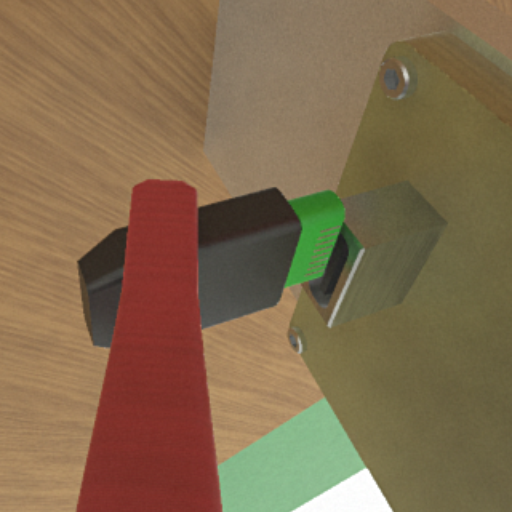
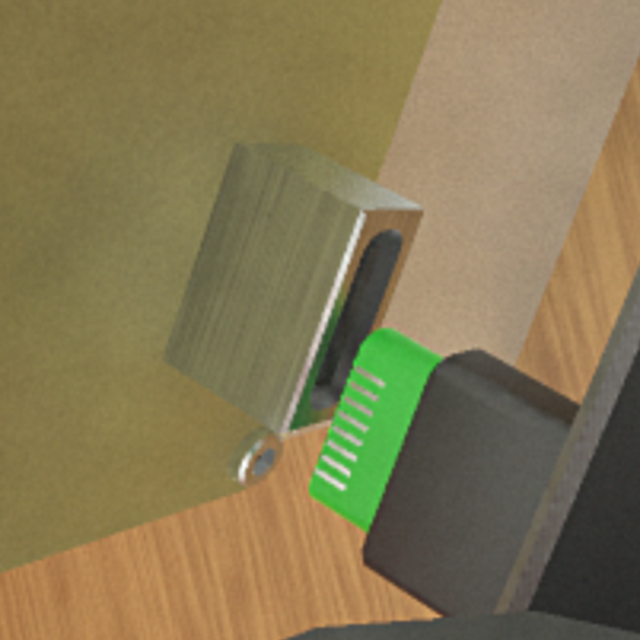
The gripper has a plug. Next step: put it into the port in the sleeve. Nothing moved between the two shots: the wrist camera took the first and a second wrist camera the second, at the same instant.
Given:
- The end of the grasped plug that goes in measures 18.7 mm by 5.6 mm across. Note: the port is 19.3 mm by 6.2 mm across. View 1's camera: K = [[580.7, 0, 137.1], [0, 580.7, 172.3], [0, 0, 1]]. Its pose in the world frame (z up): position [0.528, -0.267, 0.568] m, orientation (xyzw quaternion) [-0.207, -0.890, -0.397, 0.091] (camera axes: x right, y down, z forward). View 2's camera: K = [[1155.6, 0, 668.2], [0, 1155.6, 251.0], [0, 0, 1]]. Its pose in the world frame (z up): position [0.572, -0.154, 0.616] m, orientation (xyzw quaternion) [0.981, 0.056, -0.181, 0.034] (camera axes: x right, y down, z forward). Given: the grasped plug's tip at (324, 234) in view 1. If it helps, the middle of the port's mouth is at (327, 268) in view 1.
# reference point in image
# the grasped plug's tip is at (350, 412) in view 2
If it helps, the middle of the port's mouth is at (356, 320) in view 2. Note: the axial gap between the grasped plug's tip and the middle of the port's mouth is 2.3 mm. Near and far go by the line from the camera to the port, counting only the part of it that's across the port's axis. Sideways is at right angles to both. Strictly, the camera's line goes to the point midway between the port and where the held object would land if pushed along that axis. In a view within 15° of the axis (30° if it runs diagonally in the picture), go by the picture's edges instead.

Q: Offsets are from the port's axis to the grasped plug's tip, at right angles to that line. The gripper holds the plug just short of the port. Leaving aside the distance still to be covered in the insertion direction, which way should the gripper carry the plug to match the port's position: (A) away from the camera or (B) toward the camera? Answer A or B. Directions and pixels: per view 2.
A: B
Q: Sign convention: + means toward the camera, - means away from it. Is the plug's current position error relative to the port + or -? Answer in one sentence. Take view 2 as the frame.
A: The error is -.
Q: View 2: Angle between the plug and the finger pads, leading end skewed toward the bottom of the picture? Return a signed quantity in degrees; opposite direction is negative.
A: 0
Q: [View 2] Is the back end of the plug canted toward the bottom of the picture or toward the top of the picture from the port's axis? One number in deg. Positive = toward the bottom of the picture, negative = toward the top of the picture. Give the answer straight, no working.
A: 0
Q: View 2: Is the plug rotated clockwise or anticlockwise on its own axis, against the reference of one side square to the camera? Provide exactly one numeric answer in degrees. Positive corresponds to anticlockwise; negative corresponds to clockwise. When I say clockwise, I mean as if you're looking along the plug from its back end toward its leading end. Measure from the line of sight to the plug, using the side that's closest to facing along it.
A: 27
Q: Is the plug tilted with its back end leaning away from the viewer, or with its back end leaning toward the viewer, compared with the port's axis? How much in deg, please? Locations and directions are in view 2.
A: 0°
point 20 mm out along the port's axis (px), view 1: (221, 301)
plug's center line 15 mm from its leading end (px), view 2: (472, 486)
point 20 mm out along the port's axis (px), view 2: (525, 418)
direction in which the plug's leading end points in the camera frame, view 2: [-0.85, -0.42, 0.31]
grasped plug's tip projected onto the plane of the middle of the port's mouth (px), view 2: (332, 401)
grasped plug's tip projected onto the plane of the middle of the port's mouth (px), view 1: (336, 231)
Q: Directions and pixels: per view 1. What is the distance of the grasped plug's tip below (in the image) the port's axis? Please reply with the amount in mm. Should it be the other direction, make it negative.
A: -5.4
